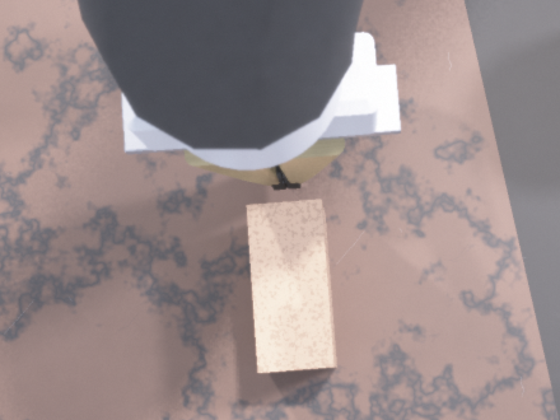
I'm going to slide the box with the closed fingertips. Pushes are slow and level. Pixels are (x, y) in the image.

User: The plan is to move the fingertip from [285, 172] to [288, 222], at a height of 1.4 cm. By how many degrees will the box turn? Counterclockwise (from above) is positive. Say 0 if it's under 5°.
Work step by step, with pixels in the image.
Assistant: In the image, it goes mostly down.
The center of mass is at [293, 289].
The push's line passes through the center of mass.
Pushing down, through the center of mass, slides it with almost no turn.
Answer: 0
